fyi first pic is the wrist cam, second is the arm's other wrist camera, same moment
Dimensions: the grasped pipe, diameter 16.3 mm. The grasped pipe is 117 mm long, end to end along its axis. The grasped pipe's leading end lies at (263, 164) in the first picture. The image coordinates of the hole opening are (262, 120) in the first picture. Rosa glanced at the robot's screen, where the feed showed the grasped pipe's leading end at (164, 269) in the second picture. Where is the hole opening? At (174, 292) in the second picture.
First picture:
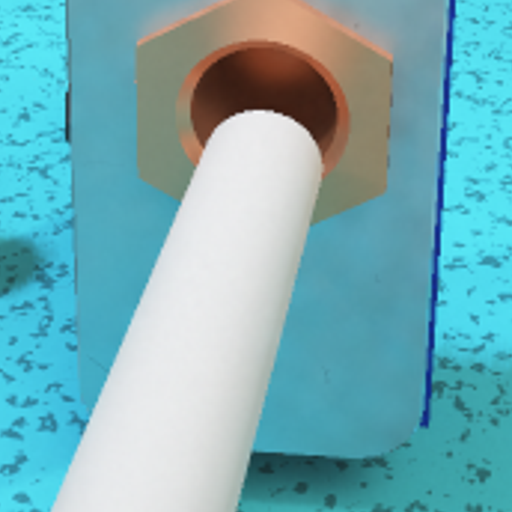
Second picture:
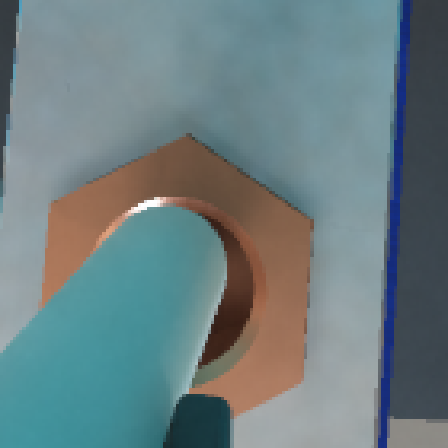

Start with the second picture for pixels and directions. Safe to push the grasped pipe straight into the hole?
No. Tilt the grasped pipe's tail end 2° to the left, pivoting on its leading end. Shift the grasped pipe 3.7 mm toward the bottom of the picture. Then slide it straight in.
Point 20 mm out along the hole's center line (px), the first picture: (242, 193)
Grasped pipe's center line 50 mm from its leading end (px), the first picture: (185, 394)
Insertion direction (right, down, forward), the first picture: [0.06, -0.34, 0.94]
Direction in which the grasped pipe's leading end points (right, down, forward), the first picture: [0.10, -0.33, 0.94]
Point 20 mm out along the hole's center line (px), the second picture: (152, 320)
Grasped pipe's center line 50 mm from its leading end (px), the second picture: (113, 354)
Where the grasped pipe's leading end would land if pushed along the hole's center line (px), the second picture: (170, 263)
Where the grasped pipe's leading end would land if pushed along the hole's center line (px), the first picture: (268, 144)
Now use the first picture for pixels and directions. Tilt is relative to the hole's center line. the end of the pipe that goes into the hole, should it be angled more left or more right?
left
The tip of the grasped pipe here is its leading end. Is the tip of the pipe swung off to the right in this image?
Yes.
